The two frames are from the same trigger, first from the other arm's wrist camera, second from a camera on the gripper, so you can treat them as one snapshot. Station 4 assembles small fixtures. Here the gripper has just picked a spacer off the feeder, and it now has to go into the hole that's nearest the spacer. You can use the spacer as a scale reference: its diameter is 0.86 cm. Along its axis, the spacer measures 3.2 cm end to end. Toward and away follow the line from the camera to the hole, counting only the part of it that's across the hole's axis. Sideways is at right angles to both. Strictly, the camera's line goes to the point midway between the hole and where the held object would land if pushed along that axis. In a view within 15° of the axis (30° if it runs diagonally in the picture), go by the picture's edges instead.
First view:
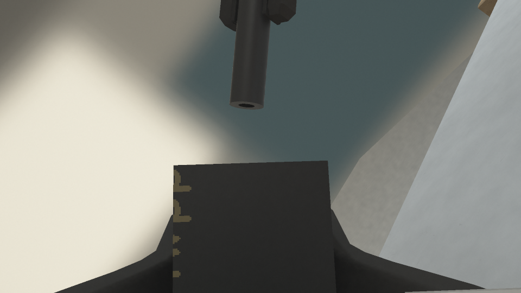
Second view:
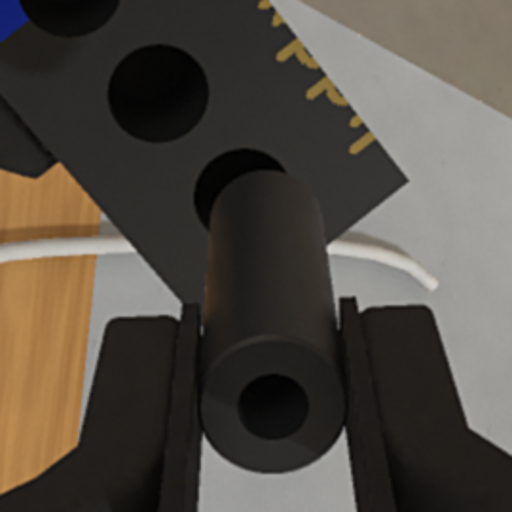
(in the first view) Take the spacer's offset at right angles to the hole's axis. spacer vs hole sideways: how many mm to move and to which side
1.7 mm, right
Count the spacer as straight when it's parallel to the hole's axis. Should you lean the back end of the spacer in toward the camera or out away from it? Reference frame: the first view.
away
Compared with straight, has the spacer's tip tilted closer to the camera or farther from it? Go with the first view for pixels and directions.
Farther from the camera.
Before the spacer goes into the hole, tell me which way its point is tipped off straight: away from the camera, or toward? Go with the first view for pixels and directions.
Away
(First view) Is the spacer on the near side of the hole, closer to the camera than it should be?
Yes
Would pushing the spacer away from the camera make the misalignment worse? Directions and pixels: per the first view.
No
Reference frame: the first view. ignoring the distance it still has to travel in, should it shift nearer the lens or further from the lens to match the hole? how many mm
further from the lens, 3.8 mm
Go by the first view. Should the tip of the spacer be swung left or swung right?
It should be swung right.
